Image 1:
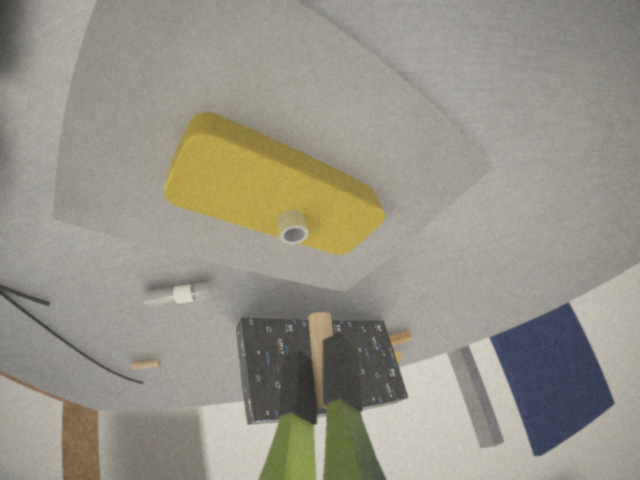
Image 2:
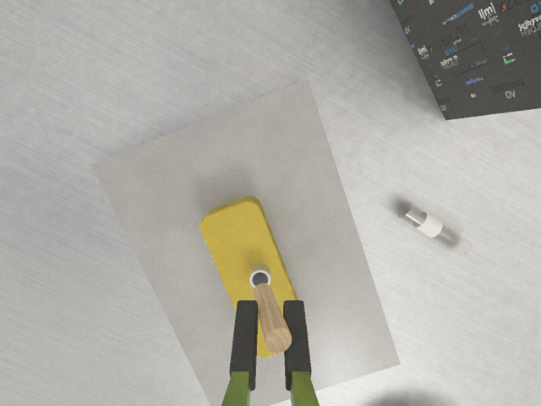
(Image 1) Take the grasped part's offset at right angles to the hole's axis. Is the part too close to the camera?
No.

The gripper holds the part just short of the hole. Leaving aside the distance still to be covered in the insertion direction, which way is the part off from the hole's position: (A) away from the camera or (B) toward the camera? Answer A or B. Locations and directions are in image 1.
A

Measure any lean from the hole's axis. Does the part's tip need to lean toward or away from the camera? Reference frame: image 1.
It needs to lean away from the camera.

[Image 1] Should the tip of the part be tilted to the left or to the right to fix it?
The tip should be tilted to the left.

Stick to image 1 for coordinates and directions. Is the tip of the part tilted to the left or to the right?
The tip is tilted to the right.

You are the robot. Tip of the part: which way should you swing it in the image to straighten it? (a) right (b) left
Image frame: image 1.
b

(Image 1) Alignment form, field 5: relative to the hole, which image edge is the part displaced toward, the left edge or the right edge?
Right edge
